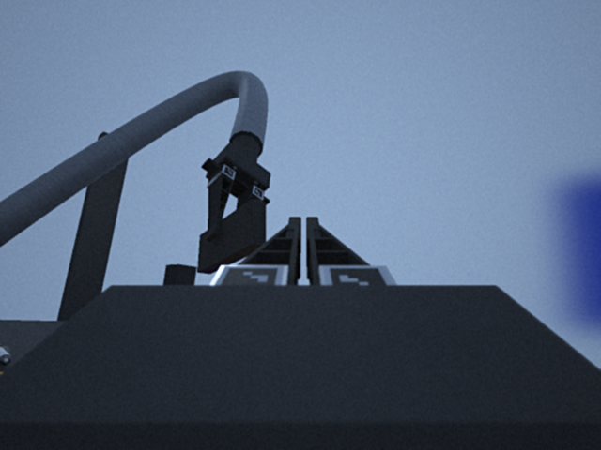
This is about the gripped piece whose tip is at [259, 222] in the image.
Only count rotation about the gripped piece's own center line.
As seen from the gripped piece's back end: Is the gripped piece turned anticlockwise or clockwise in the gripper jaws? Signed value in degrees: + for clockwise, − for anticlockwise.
+18
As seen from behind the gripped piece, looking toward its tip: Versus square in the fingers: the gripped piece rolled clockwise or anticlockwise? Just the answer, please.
clockwise
